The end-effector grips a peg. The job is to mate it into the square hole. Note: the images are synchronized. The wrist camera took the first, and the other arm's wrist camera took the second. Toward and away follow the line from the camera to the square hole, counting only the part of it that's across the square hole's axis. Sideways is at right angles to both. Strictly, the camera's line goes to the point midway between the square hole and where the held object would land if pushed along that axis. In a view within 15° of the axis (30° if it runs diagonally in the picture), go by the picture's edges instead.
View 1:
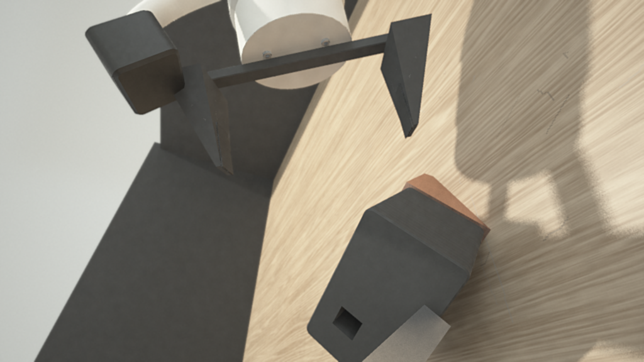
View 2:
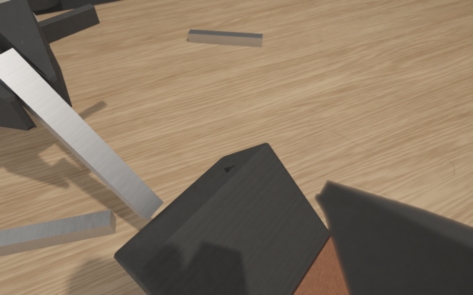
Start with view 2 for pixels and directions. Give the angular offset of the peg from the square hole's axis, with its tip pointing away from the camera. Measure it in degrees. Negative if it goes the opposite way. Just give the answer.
10
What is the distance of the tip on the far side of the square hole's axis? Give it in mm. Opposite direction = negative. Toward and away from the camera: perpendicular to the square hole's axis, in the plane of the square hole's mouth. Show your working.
View 2: tip at [151, 210], square hole at [221, 174]
View 1: tip at [429, 326], square hole at [346, 323]
Let g be the gap along the axis, d the offset away from view 2's camera, and s the offset to the right in view 2
s ≈ -37.5 mm
In view 2 it looks 6.6 mm out along the axis: 0.97 g + 0.22 d + 0.03 s = 6.6
In view 1 it looks 23.4 mm across the axis (right is positive): 0.98 d - 0.18 s = 23.4
Solving: g = 4.1 mm, d = 17.0 mm
So: 17.0
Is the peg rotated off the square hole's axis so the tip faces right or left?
Right
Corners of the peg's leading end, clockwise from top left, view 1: [424, 304], [450, 326], [434, 348], [409, 325]
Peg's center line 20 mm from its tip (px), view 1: [411, 346]
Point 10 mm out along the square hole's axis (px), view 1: [336, 335]
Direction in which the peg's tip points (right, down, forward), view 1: [0.59, 0.04, 0.80]
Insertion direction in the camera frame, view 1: [0.54, -0.14, 0.83]
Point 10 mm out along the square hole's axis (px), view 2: [209, 158]
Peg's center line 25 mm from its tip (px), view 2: [117, 175]
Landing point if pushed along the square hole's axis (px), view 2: [156, 216]
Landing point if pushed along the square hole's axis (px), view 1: [432, 320]
